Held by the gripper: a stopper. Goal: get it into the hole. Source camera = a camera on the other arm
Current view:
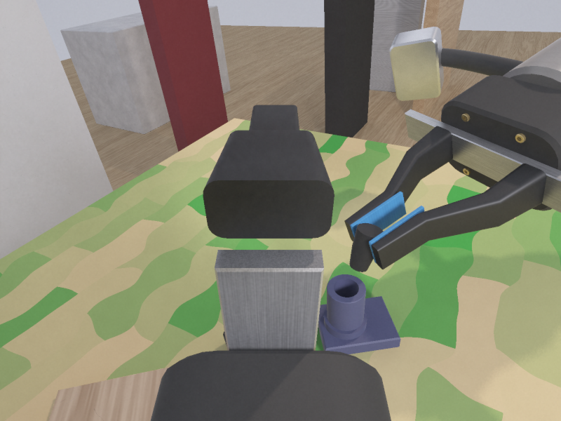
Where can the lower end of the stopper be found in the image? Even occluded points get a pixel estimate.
[358, 266]
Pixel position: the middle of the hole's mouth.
[346, 287]
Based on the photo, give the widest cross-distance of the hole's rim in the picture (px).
25
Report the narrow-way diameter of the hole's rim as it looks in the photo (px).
19
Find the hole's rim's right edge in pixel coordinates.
[358, 288]
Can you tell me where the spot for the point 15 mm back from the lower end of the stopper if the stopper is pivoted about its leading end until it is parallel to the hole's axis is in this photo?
[359, 246]
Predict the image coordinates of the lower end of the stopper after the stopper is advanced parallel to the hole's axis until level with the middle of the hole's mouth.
[357, 283]
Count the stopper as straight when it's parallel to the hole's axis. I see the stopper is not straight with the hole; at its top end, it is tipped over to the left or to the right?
It is tipped to the right.
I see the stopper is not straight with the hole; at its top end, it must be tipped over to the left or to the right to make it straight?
It must be tipped to the left.
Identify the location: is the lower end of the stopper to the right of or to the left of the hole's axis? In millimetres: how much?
6 mm right
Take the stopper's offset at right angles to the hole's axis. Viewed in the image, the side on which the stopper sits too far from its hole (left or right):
Right
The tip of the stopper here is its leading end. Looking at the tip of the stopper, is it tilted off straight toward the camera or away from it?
Toward
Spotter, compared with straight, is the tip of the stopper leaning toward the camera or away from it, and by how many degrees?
Toward the camera, 10°
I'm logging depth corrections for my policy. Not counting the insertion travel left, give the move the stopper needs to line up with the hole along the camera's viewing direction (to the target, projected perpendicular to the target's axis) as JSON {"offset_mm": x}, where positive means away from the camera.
{"offset_mm": -4}
